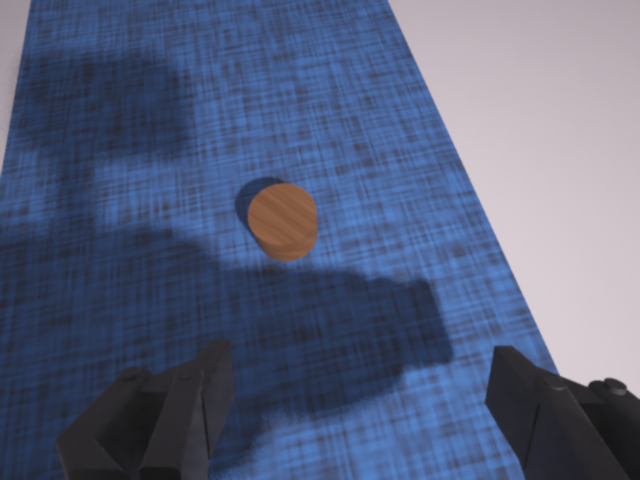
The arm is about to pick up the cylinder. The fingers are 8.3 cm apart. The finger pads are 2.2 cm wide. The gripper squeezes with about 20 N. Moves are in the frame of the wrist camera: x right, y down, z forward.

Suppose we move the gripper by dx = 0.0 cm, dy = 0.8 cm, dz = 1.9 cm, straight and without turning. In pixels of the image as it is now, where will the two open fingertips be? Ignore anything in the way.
(246, 371) and (465, 377)

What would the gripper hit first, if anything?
Nothing

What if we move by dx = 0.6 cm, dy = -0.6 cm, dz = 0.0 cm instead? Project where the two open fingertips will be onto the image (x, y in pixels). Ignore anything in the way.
(251, 351) and (508, 357)

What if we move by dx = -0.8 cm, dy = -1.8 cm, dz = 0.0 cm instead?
(207, 313) and (464, 318)

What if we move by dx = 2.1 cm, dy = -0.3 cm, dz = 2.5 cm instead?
(300, 338) and (511, 343)

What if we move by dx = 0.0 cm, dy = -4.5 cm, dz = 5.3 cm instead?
(260, 233) and (434, 236)

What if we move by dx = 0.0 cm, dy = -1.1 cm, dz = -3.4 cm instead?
(194, 377) and (564, 386)

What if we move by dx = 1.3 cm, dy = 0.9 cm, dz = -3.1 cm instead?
(252, 457) and (610, 468)
